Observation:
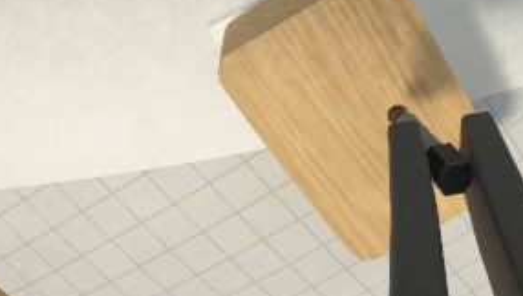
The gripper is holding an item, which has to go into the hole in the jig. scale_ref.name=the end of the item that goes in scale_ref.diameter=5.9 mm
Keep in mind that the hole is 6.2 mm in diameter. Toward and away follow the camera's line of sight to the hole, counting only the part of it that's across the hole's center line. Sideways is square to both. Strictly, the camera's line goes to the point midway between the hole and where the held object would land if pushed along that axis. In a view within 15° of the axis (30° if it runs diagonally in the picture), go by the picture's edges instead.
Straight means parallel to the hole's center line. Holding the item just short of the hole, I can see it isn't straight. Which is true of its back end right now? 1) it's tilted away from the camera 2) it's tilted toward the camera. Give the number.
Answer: 2

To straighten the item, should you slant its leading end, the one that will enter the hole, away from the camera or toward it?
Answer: toward

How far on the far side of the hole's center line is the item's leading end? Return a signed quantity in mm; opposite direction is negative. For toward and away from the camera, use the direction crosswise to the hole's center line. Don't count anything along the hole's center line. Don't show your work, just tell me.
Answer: -3.2

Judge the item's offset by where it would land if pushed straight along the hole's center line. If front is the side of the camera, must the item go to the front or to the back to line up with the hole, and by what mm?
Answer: To the back, 3.2 mm.

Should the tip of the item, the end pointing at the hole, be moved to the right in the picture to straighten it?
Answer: Yes

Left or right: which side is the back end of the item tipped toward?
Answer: Right

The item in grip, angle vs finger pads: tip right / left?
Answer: Left
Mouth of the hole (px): (398, 115)
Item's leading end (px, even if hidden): (406, 122)
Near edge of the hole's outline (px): (394, 106)
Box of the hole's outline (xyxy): [387, 105, 408, 124]
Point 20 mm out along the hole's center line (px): (414, 151)
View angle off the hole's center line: 31°
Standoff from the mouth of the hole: 10.7 mm
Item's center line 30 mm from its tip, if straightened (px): (435, 185)
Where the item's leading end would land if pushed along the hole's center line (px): (398, 104)
